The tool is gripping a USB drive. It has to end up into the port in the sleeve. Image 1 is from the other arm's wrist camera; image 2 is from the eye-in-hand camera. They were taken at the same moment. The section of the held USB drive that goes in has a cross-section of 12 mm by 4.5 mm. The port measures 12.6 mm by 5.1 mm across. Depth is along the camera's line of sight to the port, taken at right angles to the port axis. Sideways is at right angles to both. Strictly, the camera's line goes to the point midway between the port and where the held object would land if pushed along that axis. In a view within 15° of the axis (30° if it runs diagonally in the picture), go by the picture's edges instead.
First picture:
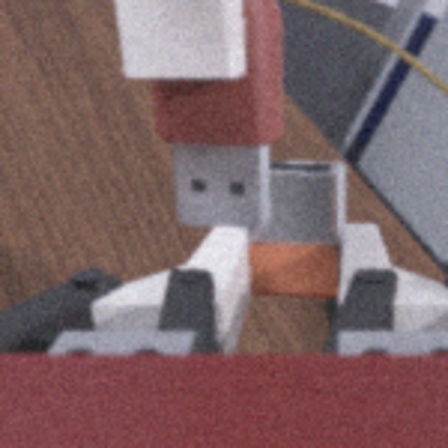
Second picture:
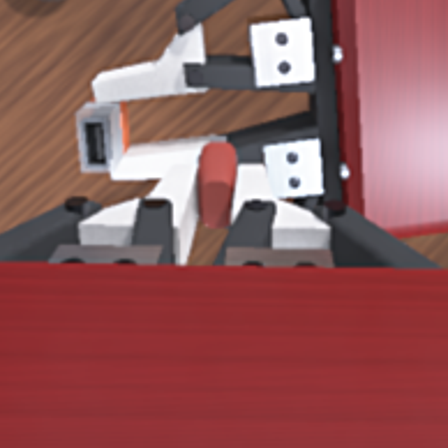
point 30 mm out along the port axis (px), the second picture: (62, 185)
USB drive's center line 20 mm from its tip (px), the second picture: (217, 182)
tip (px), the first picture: (224, 221)
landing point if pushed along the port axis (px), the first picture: (224, 224)
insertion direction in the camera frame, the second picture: [-0.02, -0.34, 0.94]
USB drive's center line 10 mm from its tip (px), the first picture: (221, 151)
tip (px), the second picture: (218, 156)
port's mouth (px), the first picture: (295, 167)
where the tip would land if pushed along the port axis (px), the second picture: (218, 156)

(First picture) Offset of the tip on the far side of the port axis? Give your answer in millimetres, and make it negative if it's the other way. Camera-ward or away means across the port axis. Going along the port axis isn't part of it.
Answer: -32.1

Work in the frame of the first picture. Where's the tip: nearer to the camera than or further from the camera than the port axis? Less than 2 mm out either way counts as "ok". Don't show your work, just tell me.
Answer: nearer
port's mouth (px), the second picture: (95, 143)

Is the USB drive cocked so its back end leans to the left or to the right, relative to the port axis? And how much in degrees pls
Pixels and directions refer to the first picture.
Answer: 0.5 degrees right
